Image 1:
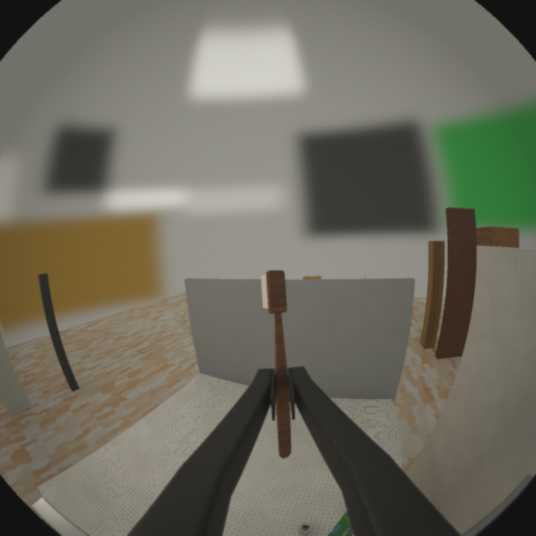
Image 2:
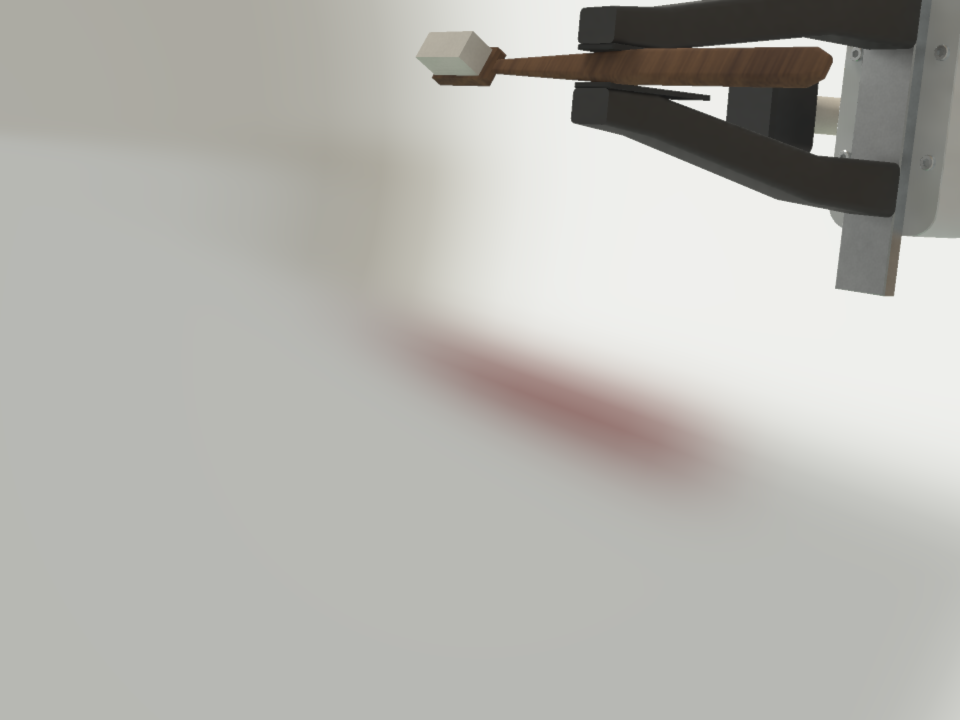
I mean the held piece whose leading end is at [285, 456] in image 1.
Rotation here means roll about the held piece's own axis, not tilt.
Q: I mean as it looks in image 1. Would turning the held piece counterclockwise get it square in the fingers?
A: no
